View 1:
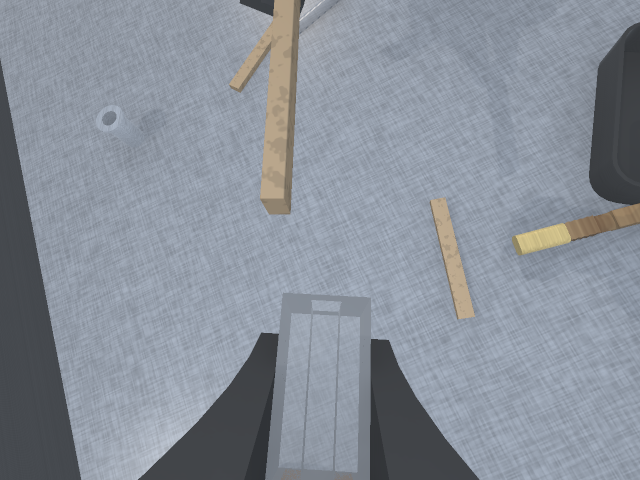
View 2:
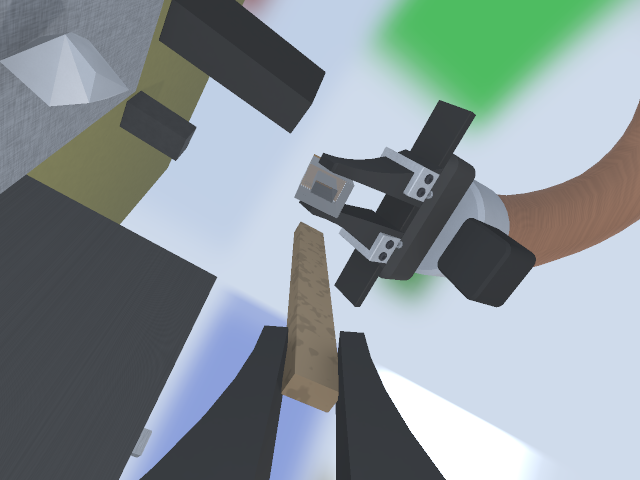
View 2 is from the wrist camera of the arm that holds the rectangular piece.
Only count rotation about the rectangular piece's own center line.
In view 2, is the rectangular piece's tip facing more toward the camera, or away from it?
Away
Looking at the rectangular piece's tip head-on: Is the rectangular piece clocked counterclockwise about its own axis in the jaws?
Yes
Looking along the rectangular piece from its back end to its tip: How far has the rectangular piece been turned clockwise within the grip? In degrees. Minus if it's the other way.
26
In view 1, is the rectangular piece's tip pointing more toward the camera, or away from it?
Toward
